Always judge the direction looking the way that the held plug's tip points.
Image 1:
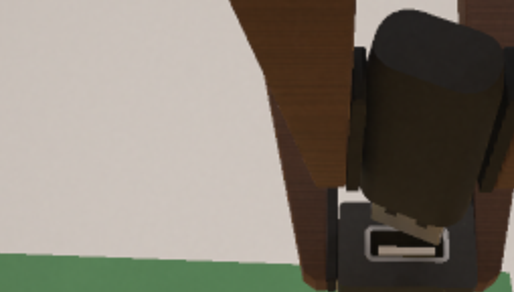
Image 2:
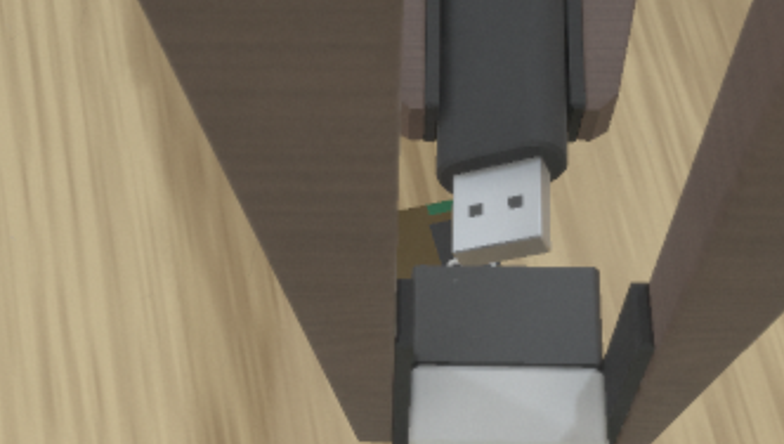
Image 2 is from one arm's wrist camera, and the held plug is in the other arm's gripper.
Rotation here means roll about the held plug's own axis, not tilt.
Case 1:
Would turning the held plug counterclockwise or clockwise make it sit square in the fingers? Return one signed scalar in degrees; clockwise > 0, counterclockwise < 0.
-24
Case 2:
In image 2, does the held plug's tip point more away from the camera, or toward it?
Toward
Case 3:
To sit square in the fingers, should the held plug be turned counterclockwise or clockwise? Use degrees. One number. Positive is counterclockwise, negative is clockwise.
24
